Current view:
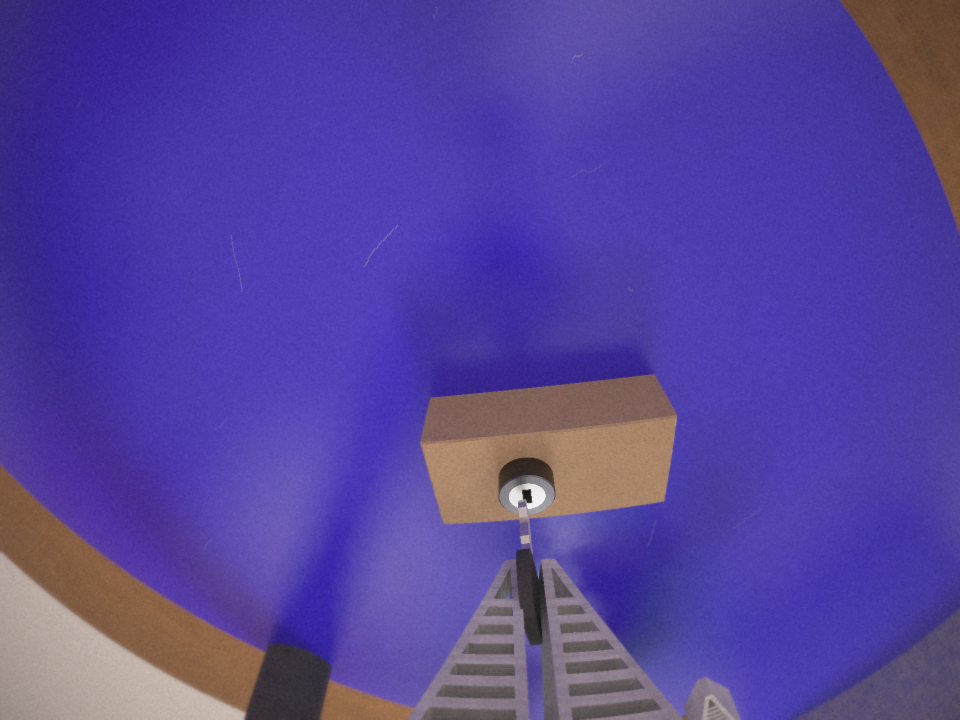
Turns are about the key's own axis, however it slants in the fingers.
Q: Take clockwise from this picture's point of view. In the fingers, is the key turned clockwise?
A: no

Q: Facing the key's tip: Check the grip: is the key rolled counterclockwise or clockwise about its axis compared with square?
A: clockwise

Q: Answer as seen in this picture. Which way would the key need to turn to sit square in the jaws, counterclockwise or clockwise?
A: clockwise

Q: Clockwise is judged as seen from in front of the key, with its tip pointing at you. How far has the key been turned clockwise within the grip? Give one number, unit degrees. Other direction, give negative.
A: 13
